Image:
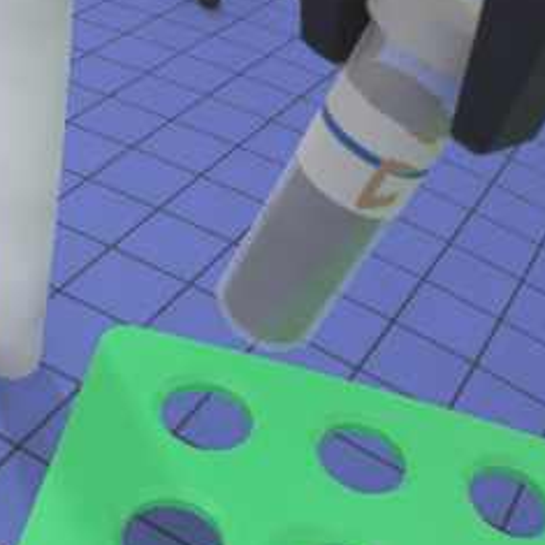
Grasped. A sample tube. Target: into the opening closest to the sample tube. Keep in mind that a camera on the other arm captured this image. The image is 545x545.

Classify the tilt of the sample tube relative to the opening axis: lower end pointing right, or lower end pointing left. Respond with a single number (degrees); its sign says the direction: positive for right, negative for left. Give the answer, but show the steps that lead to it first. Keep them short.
Lower end at [261, 315]
50 mm back along its center line: [404, 91]
If it were straight, that would be at [319, 57]
The difference has a component of 90.5 px right
At about 6.98 px/mm, that's 90.5 / 6.98 = 13.0 mm
Its top leans asin(13.0 / 50) = 15° that way, so its lower end points left
=> -15
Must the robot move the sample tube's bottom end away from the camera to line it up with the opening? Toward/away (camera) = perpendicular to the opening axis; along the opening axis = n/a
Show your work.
Lower end at [261, 315], opening at [208, 409]
Gap along the axis ≈ 32.0 mm
Pushed straight in, it lands at [230, 438]
Its miss has a component of 23.1 px towards the camera
Scale that way ≈ 3.55 px/mm
Offset = 23.1 / 3.55 = 6.5 mm
=> yes
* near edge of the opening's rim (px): [200, 442]
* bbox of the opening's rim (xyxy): [161, 376, 254, 444]
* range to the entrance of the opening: 20.3 cm
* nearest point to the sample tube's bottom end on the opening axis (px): [235, 285]
